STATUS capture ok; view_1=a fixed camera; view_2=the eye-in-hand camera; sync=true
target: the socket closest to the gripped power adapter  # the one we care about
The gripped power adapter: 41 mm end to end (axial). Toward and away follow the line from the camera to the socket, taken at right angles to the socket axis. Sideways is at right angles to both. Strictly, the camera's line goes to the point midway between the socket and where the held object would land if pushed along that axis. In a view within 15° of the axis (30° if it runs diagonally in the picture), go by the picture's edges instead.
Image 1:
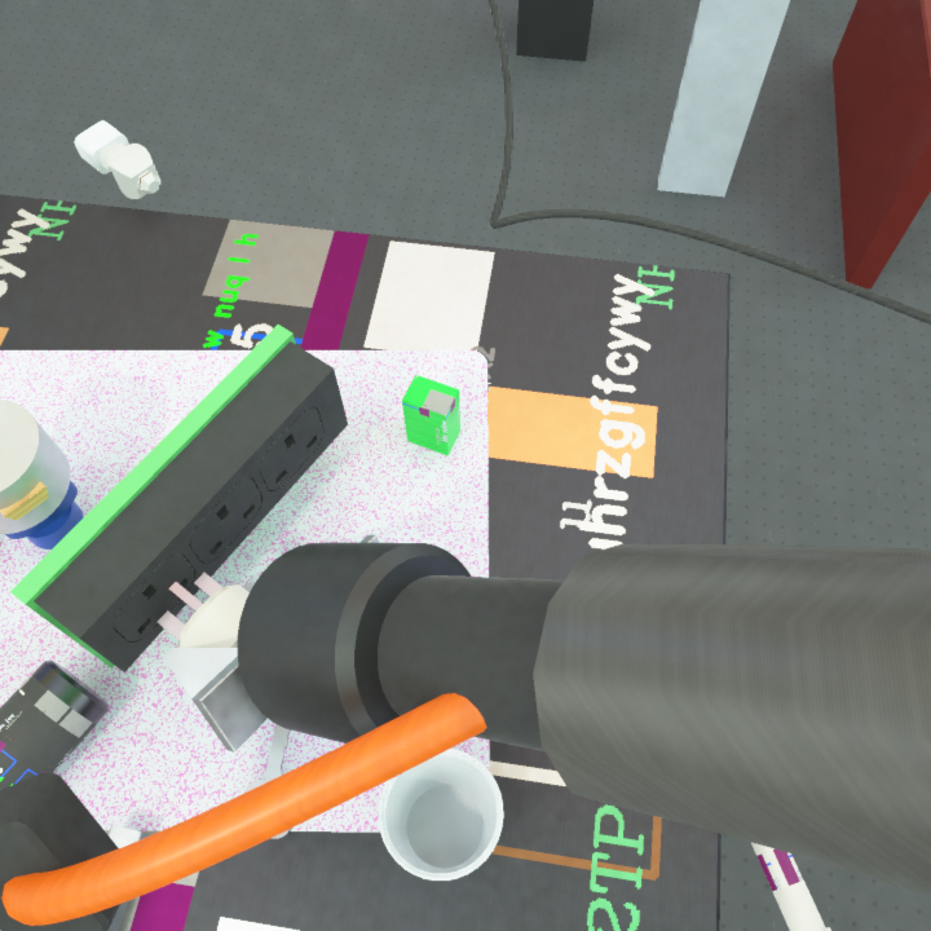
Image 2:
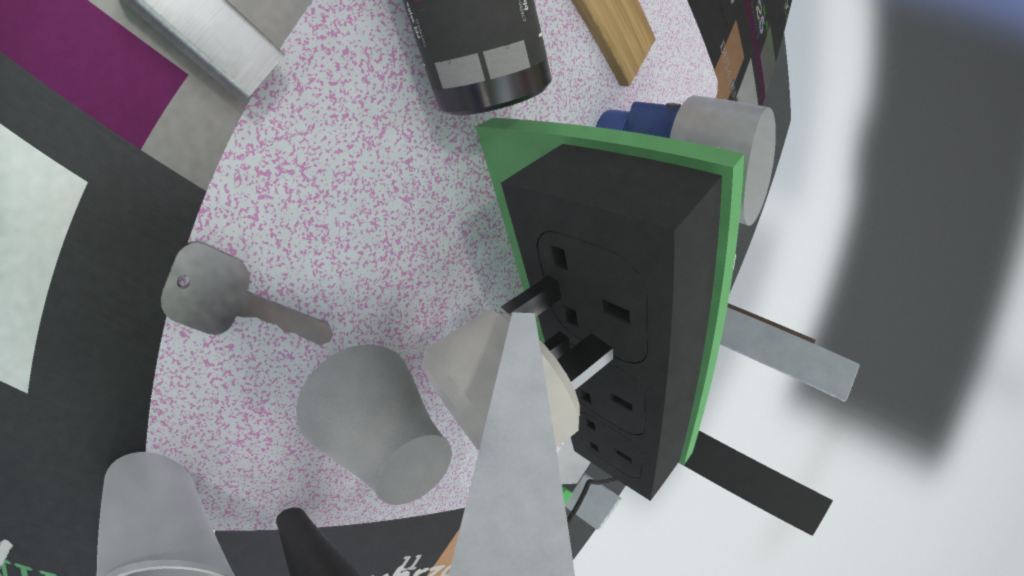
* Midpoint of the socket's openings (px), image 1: (156, 598)
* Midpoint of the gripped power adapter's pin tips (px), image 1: (176, 591)
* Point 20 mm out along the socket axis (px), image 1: (190, 624)
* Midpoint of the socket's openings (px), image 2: (592, 301)
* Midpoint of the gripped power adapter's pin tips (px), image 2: (584, 331)
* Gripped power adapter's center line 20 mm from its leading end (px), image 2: (527, 373)
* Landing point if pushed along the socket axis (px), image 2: (594, 319)
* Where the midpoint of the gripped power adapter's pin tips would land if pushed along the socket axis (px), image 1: (168, 585)

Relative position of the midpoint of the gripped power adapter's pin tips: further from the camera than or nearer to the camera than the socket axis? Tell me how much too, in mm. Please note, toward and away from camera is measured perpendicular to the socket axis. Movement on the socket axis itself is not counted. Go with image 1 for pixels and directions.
Further, 0.5 mm

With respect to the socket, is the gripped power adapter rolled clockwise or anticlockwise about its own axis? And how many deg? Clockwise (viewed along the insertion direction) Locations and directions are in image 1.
0°

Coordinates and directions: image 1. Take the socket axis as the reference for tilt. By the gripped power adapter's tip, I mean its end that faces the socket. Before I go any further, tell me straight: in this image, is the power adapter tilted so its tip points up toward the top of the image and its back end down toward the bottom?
Yes

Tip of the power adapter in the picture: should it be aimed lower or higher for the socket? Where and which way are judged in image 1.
lower

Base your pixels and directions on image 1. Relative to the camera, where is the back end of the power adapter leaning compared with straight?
Away from the camera

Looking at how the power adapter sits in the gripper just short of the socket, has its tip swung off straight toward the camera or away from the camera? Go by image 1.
Its tip has swung 9° toward the camera.
